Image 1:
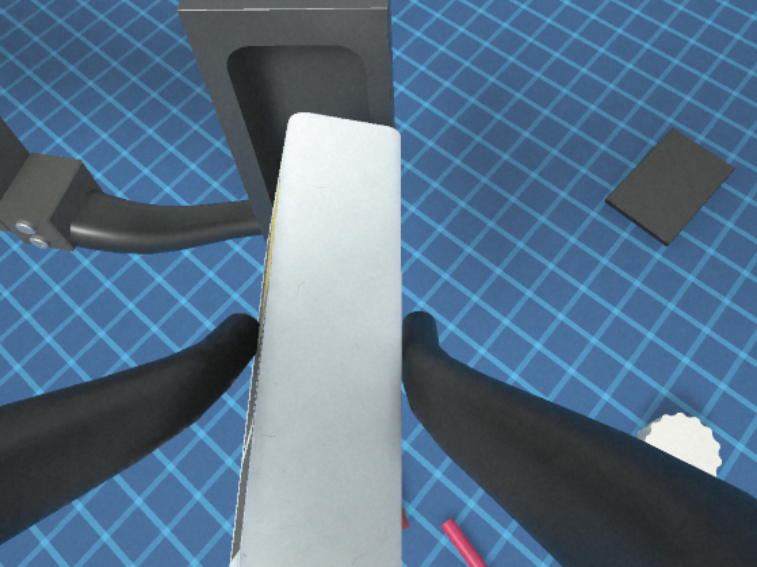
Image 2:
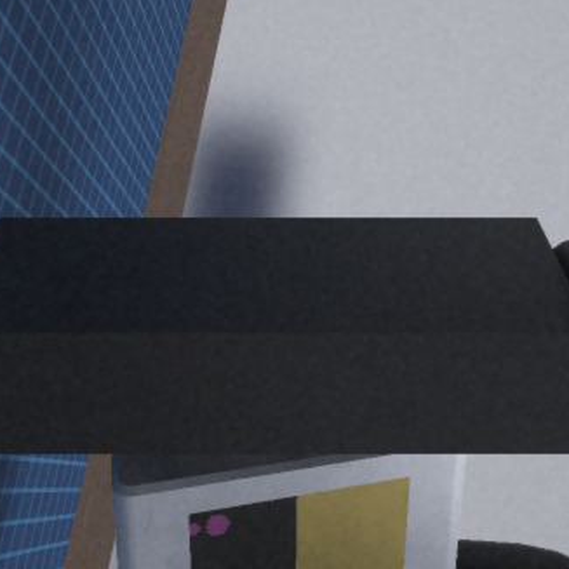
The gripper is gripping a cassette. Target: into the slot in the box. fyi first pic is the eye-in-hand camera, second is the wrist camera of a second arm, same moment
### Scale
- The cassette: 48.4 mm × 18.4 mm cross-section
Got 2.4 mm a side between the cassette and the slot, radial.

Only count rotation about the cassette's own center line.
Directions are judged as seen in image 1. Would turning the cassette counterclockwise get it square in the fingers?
yes
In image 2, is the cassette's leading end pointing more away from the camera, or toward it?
toward
